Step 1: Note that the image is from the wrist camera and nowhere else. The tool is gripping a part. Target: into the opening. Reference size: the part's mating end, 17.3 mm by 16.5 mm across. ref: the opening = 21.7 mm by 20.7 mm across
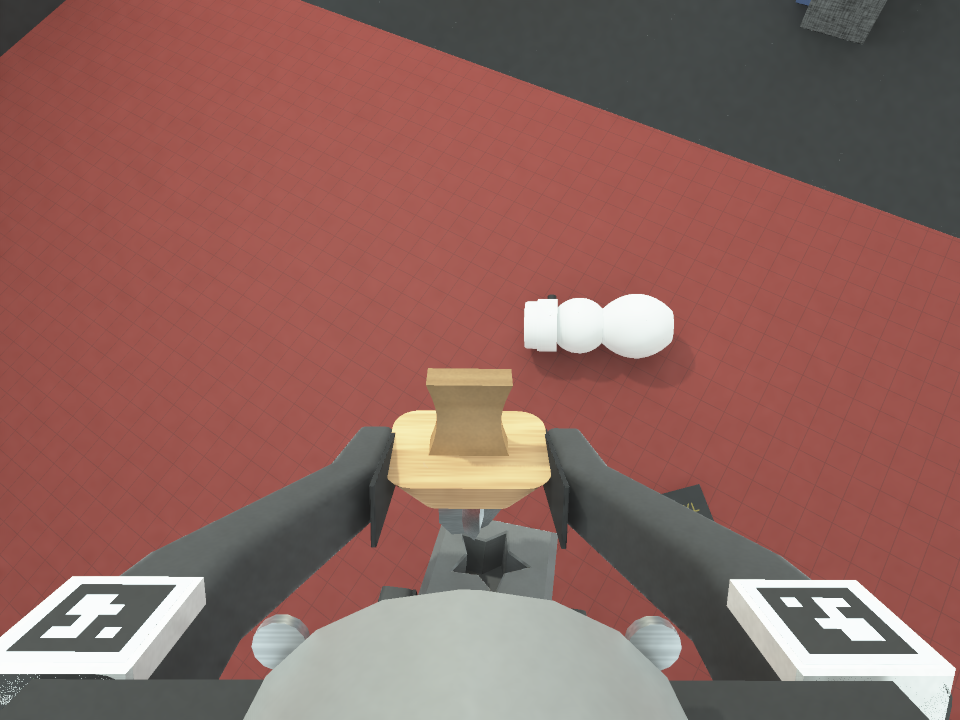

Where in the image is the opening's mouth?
(488, 558)

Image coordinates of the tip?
(468, 525)

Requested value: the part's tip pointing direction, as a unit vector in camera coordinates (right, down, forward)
[-0.02, 0.85, 0.53]

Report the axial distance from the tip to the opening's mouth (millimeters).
15.8 mm

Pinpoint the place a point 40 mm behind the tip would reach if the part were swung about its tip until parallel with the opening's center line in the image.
(480, 404)

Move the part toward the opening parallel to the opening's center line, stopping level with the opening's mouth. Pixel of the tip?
(464, 564)

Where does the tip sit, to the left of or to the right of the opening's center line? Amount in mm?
Left, 6.8 mm

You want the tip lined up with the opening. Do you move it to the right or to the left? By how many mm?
Right, 6.8 mm

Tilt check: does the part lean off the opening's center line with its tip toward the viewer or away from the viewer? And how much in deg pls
Away, 1 degree

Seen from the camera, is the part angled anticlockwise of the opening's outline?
Yes

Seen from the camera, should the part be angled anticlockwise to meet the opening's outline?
No

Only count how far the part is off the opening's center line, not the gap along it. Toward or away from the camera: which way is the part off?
Toward the camera

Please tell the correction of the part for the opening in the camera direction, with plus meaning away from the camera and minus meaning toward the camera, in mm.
+3.2 mm

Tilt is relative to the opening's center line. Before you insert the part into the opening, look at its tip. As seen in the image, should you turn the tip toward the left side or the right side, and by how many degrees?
The left side, 4 degrees

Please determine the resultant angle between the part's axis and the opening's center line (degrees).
4 degrees

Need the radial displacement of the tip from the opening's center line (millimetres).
7.5 mm
